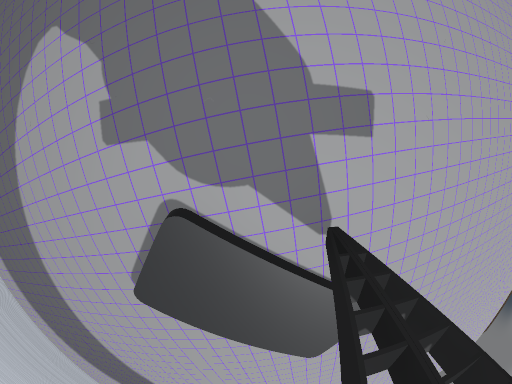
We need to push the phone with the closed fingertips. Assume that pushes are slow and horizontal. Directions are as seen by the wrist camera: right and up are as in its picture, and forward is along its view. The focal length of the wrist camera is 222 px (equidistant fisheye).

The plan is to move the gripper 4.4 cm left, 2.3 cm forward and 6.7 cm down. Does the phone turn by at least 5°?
No

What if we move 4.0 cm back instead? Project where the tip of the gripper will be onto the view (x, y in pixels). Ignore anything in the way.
[366, 254]
